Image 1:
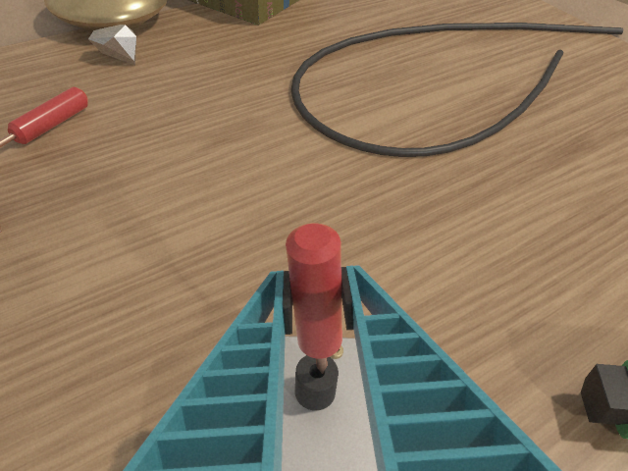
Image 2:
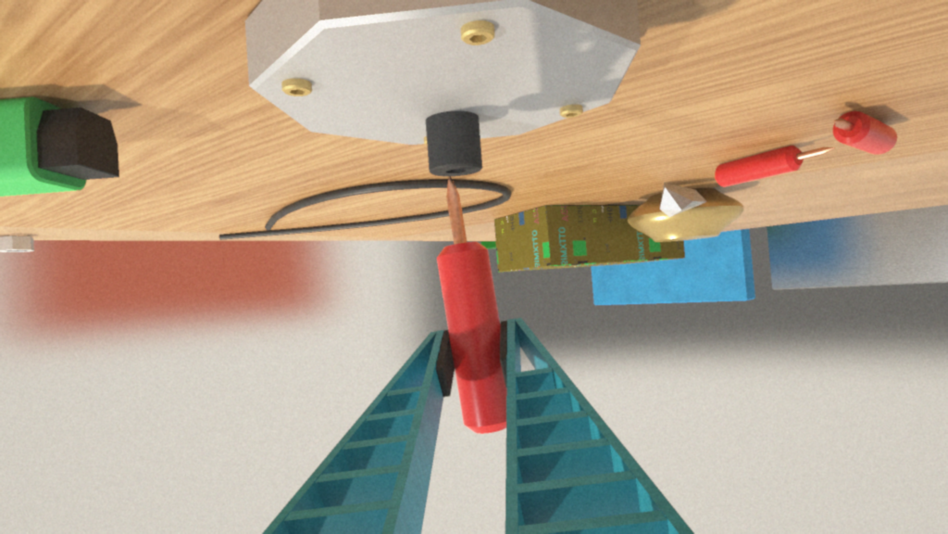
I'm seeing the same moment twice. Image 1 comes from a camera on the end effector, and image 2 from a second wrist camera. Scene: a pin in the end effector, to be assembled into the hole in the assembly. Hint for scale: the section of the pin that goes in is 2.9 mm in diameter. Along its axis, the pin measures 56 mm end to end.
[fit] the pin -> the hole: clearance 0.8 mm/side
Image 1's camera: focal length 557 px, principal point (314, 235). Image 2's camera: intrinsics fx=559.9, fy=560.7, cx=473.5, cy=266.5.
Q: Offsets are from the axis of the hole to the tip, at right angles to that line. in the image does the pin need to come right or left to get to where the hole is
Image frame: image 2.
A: right
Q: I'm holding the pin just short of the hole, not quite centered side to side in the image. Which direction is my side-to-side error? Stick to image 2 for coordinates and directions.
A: Leftward.
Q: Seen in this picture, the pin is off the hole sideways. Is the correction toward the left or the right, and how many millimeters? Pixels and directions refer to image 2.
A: Toward the right, 1.5 mm
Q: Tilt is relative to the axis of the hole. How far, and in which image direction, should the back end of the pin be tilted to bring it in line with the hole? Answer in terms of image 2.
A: 5° to the left
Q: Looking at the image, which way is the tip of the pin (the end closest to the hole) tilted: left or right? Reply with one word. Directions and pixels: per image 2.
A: left
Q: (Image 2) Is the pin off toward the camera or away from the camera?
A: toward the camera
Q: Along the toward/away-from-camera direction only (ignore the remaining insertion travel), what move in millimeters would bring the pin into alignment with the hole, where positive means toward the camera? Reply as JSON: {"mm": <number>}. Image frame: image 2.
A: {"mm": -1.1}
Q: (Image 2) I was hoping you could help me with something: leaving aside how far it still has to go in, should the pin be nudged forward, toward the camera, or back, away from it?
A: back
